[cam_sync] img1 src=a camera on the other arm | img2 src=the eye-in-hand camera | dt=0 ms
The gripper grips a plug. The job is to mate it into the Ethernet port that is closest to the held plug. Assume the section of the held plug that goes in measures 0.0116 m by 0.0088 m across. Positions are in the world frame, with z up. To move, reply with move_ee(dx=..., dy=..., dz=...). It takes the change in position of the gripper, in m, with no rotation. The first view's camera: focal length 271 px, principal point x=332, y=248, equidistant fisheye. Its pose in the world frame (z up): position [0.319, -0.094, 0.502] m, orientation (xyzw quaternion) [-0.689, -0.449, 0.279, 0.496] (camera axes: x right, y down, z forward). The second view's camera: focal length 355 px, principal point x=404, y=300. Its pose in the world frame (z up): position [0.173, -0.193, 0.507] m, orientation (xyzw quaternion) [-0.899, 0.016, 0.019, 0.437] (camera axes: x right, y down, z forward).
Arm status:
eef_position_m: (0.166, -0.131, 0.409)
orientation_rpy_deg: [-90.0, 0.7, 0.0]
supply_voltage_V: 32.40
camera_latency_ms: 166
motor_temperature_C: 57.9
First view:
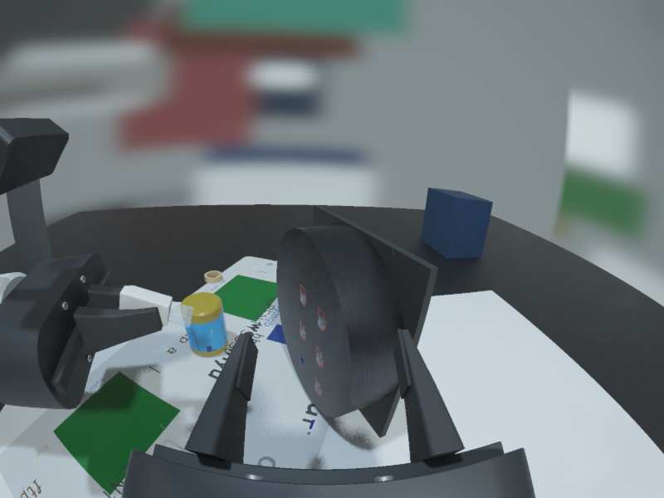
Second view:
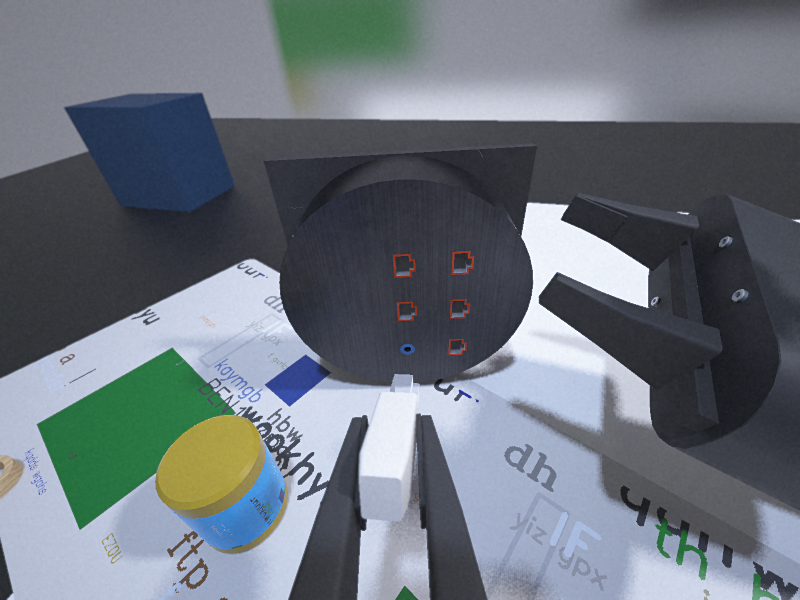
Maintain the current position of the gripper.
move_ee(dx=0.000, dy=0.000, dz=0.000)
